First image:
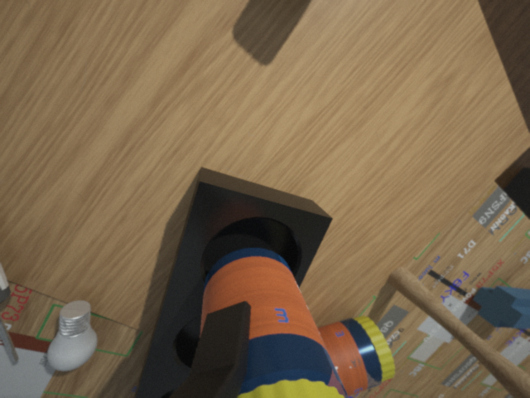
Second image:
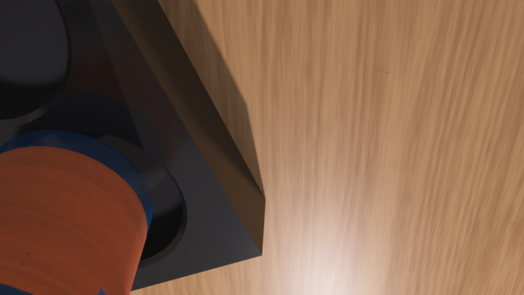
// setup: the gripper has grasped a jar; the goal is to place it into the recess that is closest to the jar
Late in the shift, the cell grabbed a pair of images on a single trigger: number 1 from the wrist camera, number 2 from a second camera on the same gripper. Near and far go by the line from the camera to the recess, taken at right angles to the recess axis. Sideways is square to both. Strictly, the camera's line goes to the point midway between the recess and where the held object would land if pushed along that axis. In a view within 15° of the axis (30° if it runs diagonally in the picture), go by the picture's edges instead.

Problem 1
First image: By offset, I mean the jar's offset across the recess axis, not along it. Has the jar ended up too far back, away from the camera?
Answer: Yes
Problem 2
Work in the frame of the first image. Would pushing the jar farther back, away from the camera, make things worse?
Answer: Yes
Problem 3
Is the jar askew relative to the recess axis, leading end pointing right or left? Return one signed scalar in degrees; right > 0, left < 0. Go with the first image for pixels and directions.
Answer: 2
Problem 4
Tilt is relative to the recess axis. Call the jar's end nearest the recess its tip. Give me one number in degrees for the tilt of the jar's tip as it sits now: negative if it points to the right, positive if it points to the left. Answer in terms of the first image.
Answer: -2°
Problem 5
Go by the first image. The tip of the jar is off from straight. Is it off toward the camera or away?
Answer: away
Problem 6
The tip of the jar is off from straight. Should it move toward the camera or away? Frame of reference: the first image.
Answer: toward
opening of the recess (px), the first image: (253, 263)
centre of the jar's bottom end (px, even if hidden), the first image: (249, 283)
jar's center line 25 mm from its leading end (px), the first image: (254, 314)
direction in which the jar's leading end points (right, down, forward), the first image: [-0.18, -0.34, 0.92]
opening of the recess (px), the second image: (95, 207)
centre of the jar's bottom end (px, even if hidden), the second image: (72, 196)
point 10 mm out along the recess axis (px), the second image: (86, 225)
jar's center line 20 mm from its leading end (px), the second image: (50, 237)
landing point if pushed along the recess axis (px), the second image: (79, 184)
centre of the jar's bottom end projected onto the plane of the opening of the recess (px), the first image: (247, 277)
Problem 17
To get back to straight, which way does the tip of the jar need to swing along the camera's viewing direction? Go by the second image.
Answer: Toward the camera
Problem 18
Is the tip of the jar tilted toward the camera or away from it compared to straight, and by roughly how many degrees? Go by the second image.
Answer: Away from the camera, 2°
